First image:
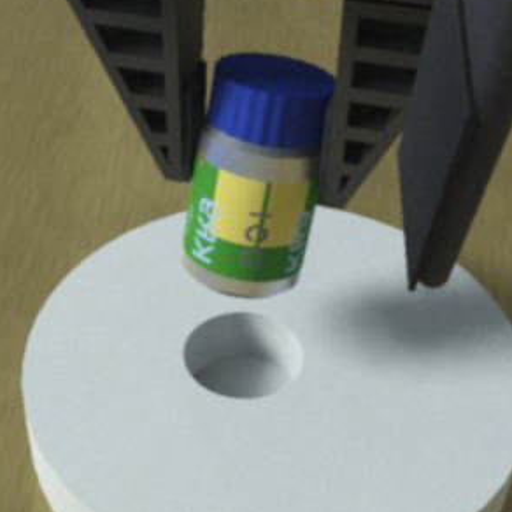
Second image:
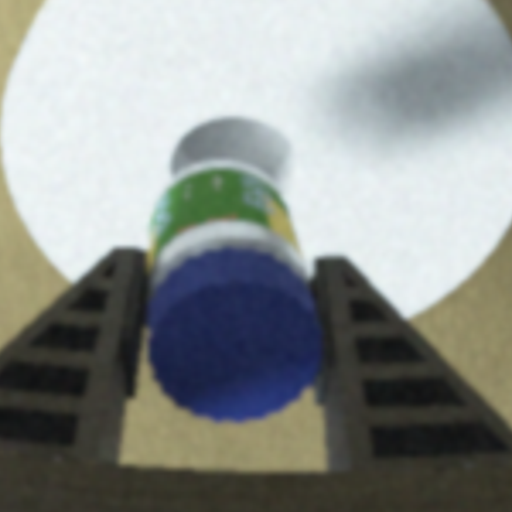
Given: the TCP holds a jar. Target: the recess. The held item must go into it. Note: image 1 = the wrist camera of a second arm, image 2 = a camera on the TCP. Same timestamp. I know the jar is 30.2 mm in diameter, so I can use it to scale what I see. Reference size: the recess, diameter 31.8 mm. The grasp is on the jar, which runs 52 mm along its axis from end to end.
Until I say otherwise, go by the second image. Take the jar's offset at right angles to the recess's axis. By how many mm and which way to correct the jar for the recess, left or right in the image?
2.9 mm right
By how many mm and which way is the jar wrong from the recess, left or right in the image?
2.9 mm left
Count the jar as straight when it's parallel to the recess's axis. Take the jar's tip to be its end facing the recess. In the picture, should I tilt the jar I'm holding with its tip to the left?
No
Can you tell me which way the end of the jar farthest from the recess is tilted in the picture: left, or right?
Right
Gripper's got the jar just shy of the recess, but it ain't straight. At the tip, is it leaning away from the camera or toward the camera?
Away
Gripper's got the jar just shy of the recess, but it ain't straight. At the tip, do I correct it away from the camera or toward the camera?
Toward
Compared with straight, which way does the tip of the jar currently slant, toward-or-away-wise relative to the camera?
Away from the camera
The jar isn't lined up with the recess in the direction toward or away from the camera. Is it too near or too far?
Too near
